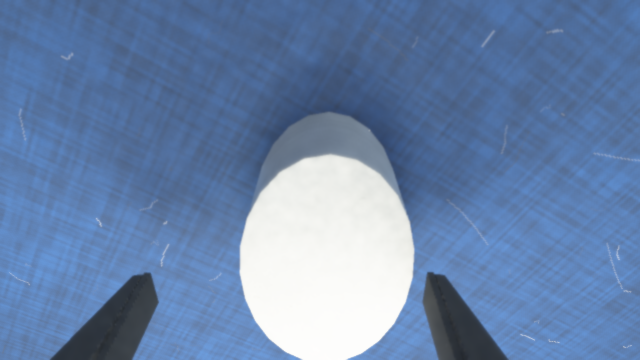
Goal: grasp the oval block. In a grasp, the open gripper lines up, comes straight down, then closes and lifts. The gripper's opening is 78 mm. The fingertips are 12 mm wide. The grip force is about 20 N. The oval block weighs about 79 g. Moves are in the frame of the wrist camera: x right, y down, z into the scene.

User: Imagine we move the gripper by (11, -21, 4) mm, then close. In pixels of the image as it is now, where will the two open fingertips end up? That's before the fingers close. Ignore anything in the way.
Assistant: (198, 213) and (457, 212)

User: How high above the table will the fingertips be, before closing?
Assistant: 16 mm

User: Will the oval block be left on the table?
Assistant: No.

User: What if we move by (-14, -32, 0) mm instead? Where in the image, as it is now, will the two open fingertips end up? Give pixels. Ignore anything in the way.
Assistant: (105, 176) and (374, 175)
